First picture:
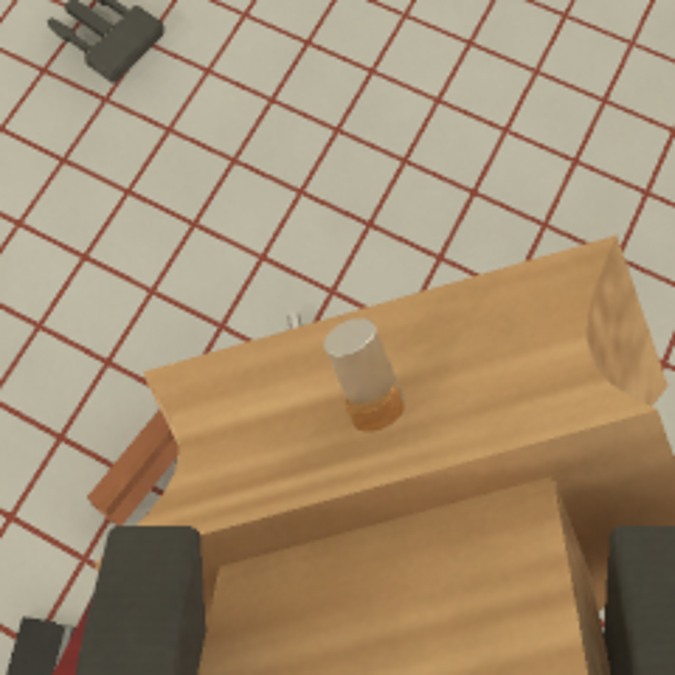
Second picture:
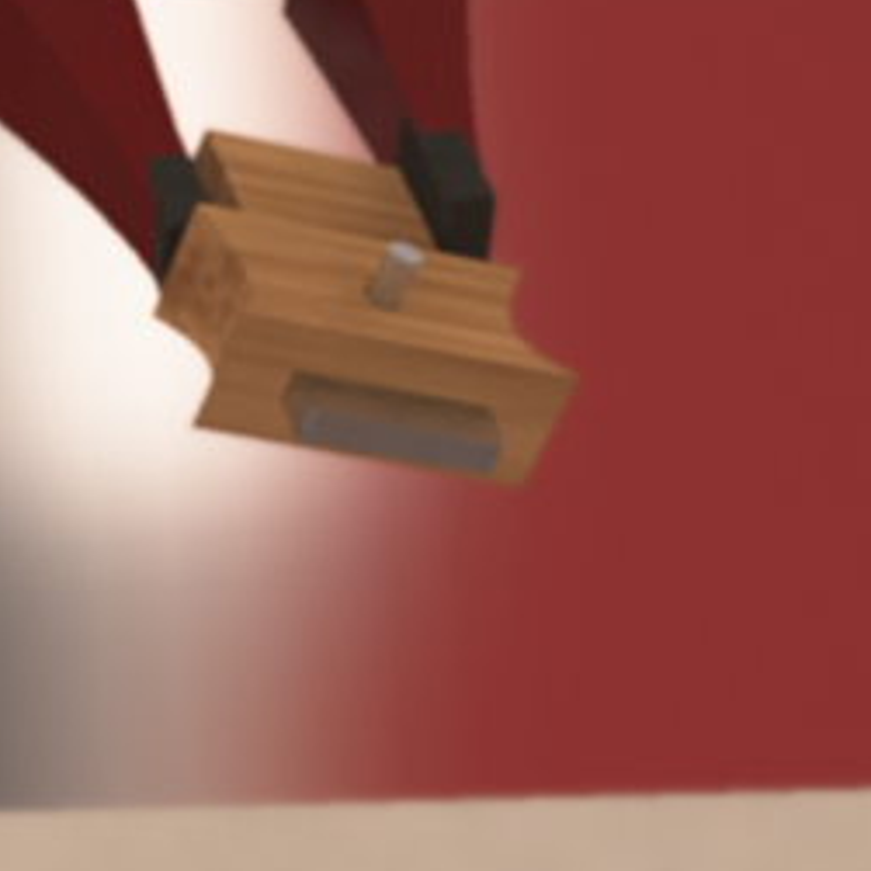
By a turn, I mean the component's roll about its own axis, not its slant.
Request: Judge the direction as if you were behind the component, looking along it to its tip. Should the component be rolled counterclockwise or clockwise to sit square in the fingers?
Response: Clockwise
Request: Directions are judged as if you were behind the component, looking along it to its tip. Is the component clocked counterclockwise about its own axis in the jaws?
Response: Yes
